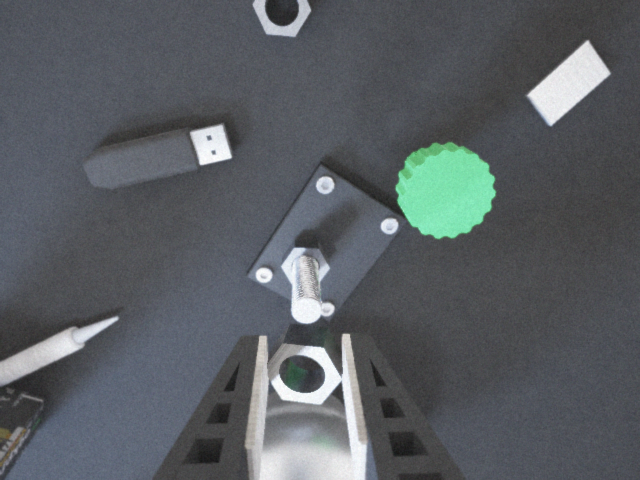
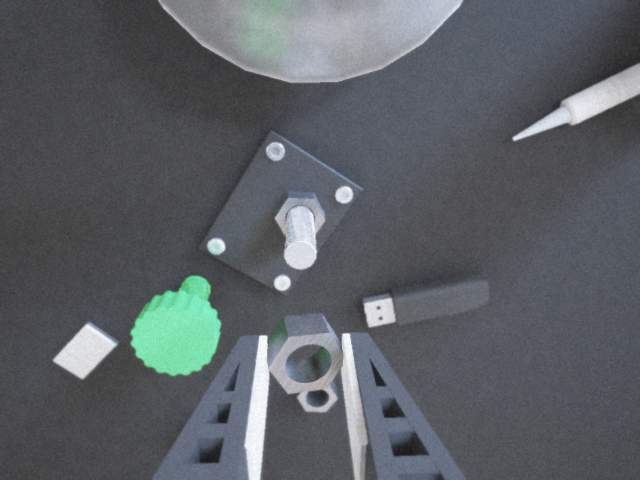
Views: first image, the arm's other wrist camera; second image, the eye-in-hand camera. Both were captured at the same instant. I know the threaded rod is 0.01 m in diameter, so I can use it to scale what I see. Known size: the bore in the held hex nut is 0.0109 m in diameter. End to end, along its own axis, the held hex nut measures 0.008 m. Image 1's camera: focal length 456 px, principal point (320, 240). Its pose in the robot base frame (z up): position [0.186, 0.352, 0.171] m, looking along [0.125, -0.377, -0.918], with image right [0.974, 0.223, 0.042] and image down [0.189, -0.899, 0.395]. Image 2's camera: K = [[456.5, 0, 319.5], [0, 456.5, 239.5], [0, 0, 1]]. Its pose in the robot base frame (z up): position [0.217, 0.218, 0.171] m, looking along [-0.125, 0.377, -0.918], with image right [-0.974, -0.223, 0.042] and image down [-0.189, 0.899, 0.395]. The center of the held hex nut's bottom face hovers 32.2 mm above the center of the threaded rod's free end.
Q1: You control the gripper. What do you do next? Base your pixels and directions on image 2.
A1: Swing the held hex nut's back end 11° to the left, pivoting on its leading end. Move the held hex nut 0.82 cm toward the viewer. Then slide it straight on.
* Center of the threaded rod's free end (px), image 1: (306, 311)
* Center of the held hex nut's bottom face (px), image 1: (308, 352)
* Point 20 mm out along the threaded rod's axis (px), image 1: (307, 349)
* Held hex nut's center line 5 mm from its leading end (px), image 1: (304, 364)
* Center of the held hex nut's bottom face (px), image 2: (301, 341)
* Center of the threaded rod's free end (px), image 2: (300, 255)
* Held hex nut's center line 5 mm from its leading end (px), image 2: (305, 354)
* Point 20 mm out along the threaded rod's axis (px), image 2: (300, 287)
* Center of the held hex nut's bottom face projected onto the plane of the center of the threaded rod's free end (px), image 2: (301, 279)
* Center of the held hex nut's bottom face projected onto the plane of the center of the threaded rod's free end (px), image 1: (306, 288)
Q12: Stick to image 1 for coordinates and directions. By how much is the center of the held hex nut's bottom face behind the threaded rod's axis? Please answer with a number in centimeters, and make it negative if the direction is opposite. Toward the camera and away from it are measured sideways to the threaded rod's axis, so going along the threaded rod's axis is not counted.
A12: -0.82
